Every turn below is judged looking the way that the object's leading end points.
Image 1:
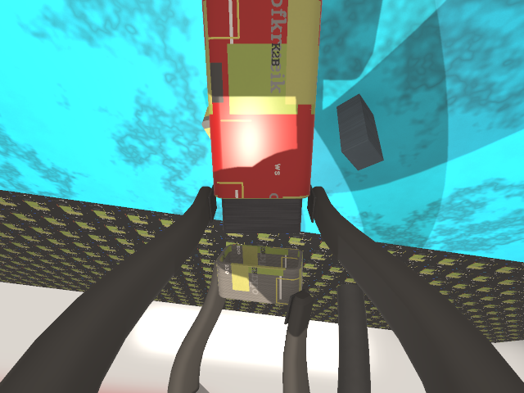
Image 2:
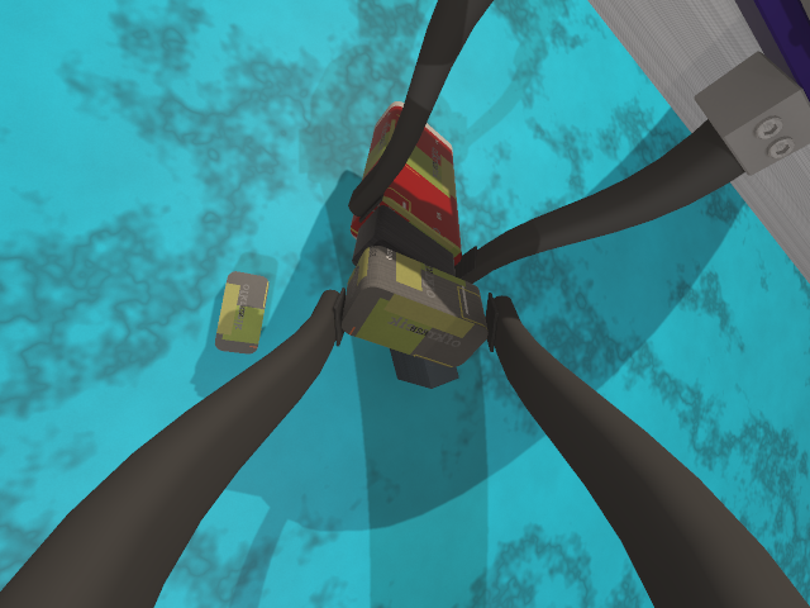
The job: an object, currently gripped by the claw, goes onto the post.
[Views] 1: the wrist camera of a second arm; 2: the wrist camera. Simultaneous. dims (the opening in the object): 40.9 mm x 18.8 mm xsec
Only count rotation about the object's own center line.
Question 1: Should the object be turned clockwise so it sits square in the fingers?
no
